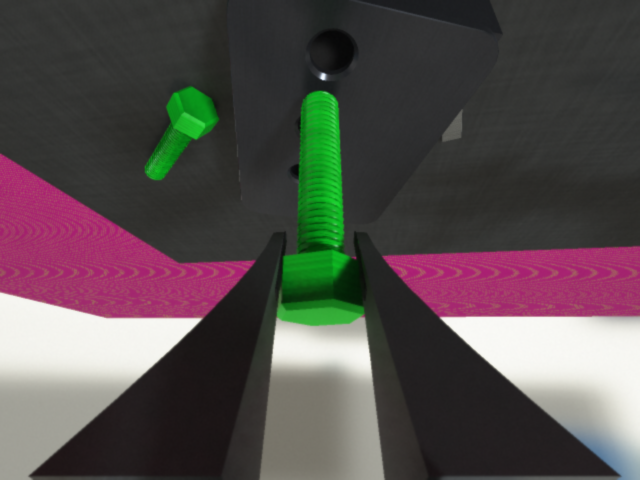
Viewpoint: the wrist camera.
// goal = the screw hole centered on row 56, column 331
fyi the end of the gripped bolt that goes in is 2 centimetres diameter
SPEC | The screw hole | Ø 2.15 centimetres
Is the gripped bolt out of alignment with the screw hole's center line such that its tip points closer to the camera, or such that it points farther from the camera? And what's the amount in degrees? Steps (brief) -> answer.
Tip at x=319, y=106
50 mm back along its center line: x=320, y=180
If it were straight, that would be at x=317, y=182
The difference has a component of 2.0 px closer to the camera
At about 1.31 px/mm, that's 2.0 / 1.31 = 1.5 mm
Its rear end leans asin(1.5 / 50) = 2° that way, so its tip points farther from the camera
So: Farther, 2 degrees

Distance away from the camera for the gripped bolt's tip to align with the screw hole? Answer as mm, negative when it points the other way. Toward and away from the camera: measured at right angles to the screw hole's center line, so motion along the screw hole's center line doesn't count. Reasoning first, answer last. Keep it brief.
Tip at x=319, y=106, screw hole at x=331, y=56
Gap along the axis ≈ 7.0 mm
Pushed straight in, it lands at x=320, y=97
Its miss has a component of 40.6 px farther from the camera
Scale that way ≈ 1.79 px/mm
Offset = 40.6 / 1.79 = 22.7 mm
So: -22.7
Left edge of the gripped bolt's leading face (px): x=302, y=106
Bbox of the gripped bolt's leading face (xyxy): [302, 91, 336, 120]
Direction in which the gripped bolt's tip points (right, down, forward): [0.00, -0.89, 0.46]
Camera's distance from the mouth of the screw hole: 16.7 cm
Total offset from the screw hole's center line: 23.3 mm
